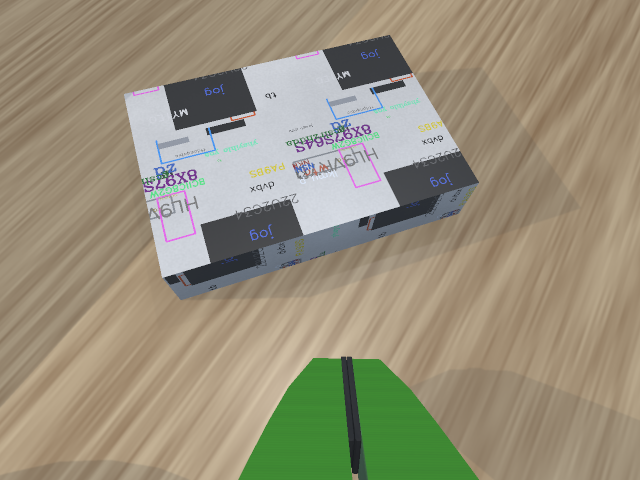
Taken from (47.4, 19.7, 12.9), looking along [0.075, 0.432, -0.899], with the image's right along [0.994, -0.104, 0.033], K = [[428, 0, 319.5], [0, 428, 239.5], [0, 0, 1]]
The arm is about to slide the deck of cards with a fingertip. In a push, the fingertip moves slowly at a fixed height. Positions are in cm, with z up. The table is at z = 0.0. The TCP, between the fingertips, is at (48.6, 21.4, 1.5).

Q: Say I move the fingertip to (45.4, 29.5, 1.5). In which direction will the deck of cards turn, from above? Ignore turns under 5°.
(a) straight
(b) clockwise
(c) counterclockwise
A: b

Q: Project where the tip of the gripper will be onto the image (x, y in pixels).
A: (220, 133)

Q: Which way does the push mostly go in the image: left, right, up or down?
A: up

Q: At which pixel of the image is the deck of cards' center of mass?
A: (295, 155)

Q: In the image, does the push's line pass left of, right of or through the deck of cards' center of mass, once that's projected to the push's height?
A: Left of it

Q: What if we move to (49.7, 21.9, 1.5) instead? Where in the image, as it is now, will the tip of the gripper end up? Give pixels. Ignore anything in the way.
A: (383, 346)

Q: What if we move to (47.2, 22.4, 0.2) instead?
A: (291, 348)
